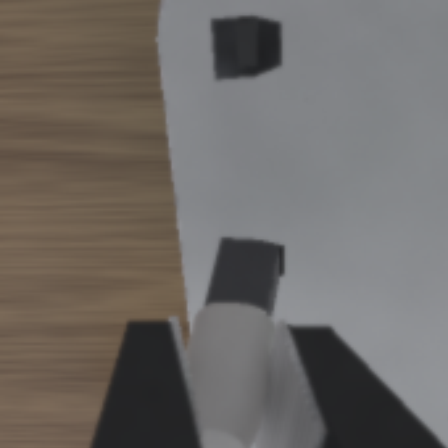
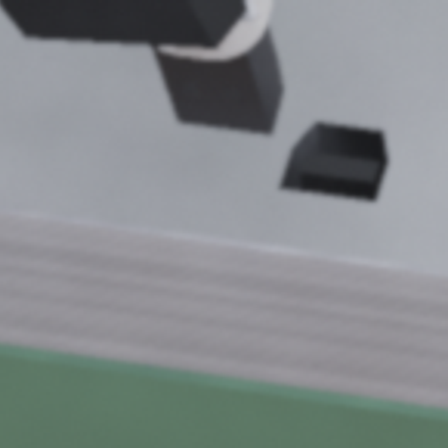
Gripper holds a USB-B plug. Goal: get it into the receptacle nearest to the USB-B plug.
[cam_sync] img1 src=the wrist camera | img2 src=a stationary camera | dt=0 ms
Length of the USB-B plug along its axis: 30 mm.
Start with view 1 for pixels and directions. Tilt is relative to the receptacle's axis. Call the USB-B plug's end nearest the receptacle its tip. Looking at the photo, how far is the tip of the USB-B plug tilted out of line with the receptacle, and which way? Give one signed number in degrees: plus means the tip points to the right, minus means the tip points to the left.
9°

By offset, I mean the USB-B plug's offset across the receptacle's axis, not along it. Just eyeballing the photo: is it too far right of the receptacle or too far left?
It's too far left.

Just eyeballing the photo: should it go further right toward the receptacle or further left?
It should go further right.

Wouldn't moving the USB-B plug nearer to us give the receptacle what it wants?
No

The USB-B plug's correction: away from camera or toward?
Away from the camera.
